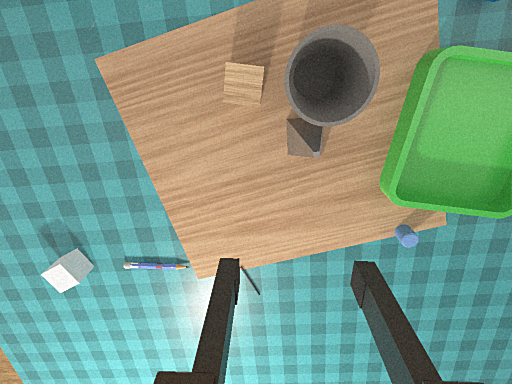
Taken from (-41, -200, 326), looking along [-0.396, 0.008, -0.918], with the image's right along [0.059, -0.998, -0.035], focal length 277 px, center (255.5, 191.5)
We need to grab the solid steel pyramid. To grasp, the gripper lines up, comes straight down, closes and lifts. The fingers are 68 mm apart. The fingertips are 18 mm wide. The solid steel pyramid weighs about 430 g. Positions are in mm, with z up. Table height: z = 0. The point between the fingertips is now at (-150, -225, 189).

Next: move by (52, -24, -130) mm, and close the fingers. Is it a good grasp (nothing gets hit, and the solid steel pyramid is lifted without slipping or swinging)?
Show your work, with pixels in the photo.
Open fingertips: (278, 140) and (349, 141)
Their height above the table: 59 mm
Way in: clear.
The fingers overlap it by 21 mm from their tips.
Width at the pads: 15 mm
Once gripped, the pads press on it about 15° from head-on.
Weight: about 430 g
Center of mass: (307, 140), 4 mm horizontally from the middle of where it's gripped
The pads can hold that.
Answer: Yes.

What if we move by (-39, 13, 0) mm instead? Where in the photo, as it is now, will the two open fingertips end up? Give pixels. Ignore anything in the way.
(217, 314) and (320, 317)

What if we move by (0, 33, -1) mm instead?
(186, 265) and (297, 267)

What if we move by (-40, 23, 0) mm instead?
(203, 315) and (305, 318)

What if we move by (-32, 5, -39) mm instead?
(236, 270) and (323, 272)
